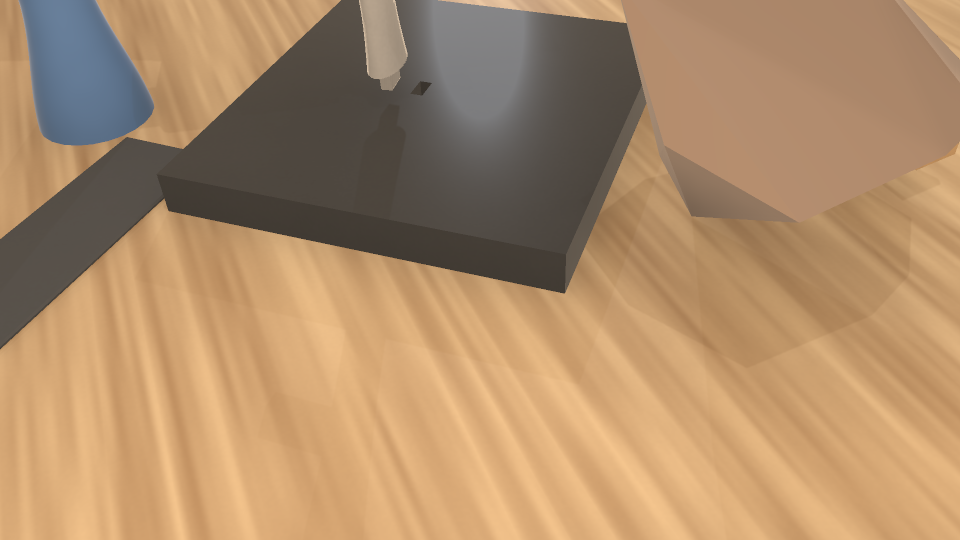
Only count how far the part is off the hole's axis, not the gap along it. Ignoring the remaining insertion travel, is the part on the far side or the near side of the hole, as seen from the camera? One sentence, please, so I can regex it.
It is on the near side.
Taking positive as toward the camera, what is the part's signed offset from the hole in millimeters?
+2 mm
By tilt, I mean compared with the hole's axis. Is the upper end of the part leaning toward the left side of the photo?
Yes
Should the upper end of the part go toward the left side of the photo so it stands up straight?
No
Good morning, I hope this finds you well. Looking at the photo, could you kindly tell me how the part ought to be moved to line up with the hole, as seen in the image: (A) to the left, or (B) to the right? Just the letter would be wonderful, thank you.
B
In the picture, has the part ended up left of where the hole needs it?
Yes
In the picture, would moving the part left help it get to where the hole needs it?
No
